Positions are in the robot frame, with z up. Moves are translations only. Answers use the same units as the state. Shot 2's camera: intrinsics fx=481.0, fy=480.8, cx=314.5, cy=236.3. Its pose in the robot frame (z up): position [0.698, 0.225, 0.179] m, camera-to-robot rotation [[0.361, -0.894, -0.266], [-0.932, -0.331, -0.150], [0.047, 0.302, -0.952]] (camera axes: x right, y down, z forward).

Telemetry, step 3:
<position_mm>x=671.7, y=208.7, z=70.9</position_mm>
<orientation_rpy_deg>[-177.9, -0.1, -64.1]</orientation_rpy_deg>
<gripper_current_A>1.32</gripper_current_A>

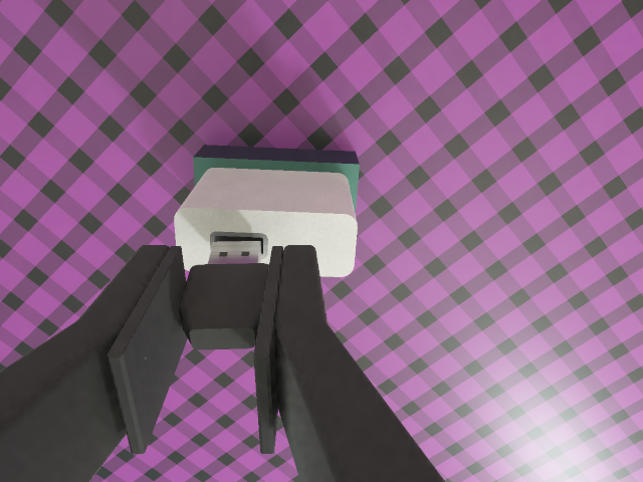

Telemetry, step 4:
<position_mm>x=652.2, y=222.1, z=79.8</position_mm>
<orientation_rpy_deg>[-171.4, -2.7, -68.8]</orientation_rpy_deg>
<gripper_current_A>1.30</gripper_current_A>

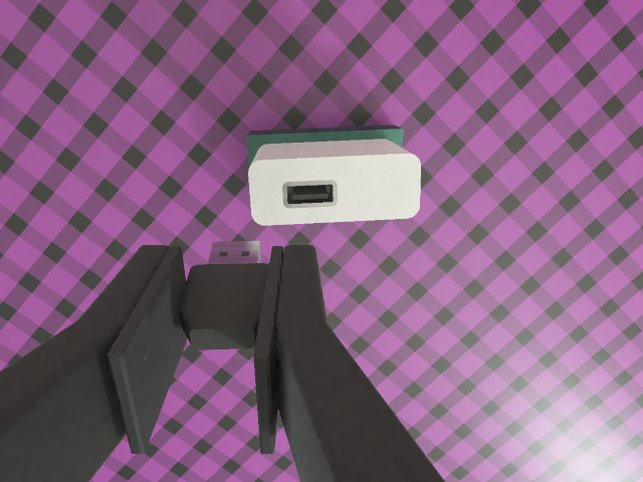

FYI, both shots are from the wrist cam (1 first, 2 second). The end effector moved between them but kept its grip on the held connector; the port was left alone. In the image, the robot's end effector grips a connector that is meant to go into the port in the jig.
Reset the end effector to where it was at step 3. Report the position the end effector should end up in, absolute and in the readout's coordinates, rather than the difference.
x=671.7, y=208.7, z=70.9
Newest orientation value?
[-171.4, -2.7, -68.8]
